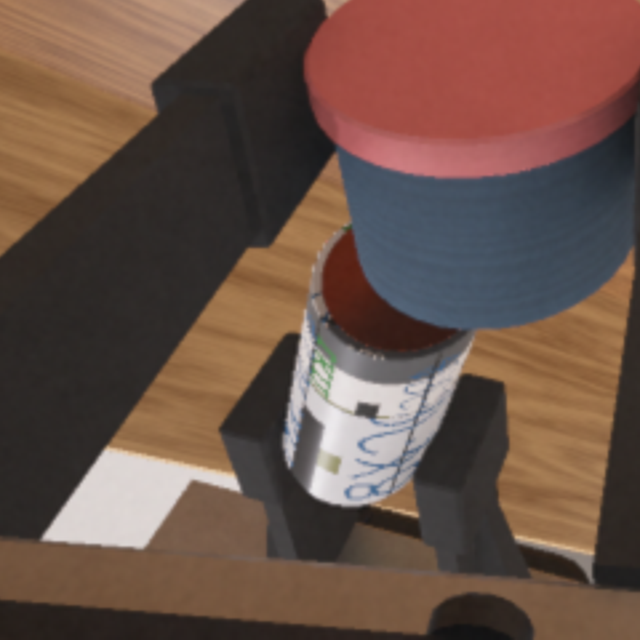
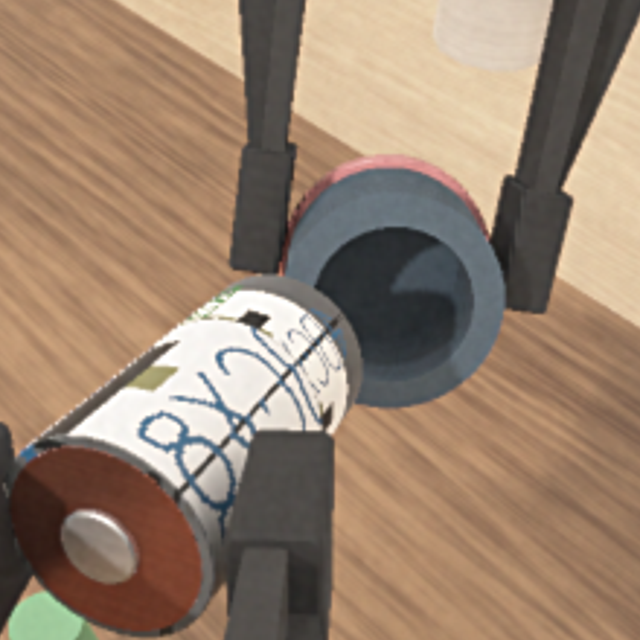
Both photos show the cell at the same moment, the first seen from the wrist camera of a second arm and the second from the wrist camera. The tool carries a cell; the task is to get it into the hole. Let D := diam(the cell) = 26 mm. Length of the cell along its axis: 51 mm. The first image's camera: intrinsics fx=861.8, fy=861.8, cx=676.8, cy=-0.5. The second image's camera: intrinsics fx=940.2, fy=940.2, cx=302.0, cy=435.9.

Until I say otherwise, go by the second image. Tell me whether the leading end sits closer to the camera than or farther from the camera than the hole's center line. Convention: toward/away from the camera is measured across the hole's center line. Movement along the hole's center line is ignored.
Farther

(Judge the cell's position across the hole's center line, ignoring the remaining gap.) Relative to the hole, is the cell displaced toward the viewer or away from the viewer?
Away from the viewer

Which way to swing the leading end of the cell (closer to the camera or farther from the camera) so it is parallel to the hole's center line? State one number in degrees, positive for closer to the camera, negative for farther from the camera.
-3.4

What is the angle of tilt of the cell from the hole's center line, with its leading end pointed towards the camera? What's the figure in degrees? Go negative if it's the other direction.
+3.4

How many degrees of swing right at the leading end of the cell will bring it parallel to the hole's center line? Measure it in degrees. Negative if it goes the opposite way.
-19.4

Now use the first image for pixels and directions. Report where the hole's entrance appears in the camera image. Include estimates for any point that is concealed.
[502, 216]

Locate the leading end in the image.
[404, 276]

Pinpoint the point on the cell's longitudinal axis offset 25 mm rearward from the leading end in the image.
[381, 360]

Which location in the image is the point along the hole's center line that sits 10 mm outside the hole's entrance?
[507, 269]

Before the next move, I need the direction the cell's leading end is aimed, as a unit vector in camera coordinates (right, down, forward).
[0.34, -0.74, -0.57]

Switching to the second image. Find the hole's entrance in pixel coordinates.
[392, 307]

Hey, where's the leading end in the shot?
[280, 357]

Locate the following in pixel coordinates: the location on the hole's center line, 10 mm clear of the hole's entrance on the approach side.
[395, 327]

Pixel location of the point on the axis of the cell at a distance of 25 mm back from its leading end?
[206, 434]

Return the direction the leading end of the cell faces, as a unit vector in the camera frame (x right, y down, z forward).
[0.36, -0.47, 0.81]

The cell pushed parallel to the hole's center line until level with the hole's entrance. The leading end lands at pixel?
[286, 317]

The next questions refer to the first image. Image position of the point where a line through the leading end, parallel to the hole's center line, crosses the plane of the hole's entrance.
[388, 185]

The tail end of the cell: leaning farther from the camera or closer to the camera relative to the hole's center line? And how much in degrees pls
13.1° farther

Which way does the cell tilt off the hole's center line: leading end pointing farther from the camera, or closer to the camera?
Closer
